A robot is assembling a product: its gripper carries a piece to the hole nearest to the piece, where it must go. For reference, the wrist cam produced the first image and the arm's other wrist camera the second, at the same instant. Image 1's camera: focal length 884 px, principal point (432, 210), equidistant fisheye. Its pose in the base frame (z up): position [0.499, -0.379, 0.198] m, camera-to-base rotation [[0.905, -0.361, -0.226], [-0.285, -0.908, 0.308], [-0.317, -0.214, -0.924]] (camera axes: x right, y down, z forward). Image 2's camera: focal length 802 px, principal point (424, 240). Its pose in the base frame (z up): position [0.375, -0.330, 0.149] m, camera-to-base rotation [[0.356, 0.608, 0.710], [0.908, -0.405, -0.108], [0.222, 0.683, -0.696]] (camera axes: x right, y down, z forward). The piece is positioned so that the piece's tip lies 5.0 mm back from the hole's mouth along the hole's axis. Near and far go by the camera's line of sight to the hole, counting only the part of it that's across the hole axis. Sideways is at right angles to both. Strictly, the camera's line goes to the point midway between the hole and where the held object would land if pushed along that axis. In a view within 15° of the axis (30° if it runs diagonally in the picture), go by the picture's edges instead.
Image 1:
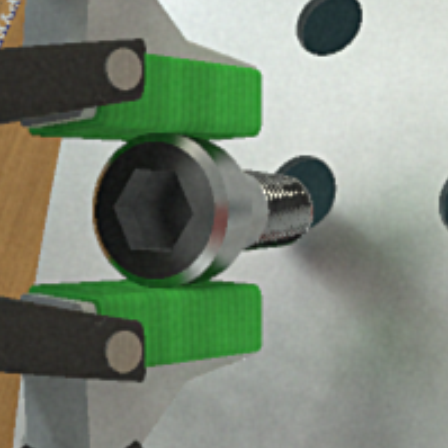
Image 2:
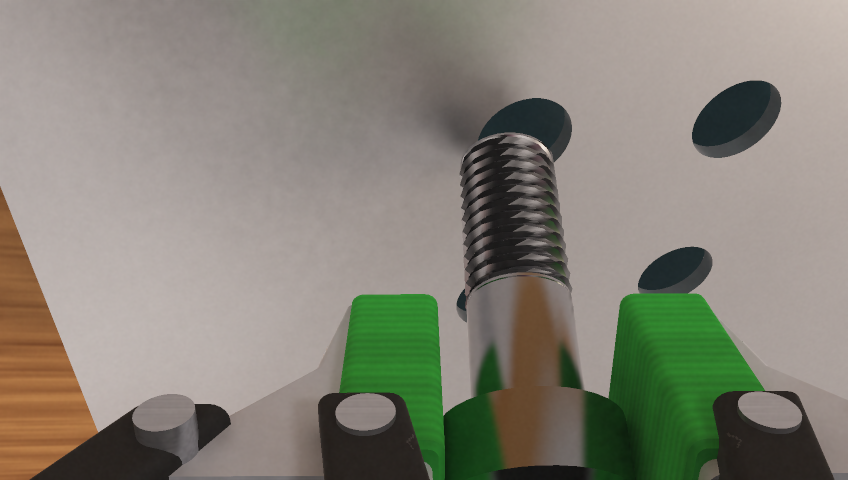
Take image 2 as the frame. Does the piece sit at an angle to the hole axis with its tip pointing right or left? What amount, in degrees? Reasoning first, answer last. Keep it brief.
Tip at (505, 162)
30 mm back along its center line: (525, 377)
If it were straight, that would be at (593, 347)
The difference has a component of 75.4 px left
At about 9.83 px/mm, that's 75.4 / 9.83 = 7.7 mm
Its back end leans asin(7.7 / 30) = 15° that way, so its tip points right
Answer: 15° right
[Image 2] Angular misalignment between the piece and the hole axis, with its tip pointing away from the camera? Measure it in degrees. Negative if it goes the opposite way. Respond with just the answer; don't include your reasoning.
-3
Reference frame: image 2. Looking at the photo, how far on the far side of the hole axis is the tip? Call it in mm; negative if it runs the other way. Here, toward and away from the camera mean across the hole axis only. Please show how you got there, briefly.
Image 2: tip at (505, 162), hole at (524, 140)
Image 1: tip at (280, 210), hole at (301, 192)
Let g be the gap along the axis, d the offset away from image 2's camera, and s the offset to the right in image 2
s ≈ -3.4 mm
In image 2 it looks 1.4 mm out along the axis: 0.67 g + 0.74 d + 0.02 s = 1.4
In image 1 it looks 1.7 mm out along the axis: 0.51 g - 0.56 d + 0.66 s = 1.7
Solving: g = 5.0 mm, d = -2.5 mm
Answer: -2.5
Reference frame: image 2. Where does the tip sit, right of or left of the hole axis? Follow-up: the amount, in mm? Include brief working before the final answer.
Tip at (505, 162), hole at (524, 140)
Gap along the axis ≈ 5.0 mm
Pushed straight in, it lands at (494, 139)
Its miss has a component of 26.5 px left
Scale that way ≈ 7.71 px/mm
Offset = 26.5 / 7.71 = 3.4 mm
Answer: 3.4 mm left
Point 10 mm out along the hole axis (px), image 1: (273, 178)
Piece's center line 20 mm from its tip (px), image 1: (232, 210)
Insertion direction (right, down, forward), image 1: [0.32, 0.21, 0.92]
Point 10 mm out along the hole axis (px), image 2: (549, 188)
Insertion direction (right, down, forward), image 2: [-0.22, -0.68, 0.70]
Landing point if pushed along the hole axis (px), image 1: (294, 216)
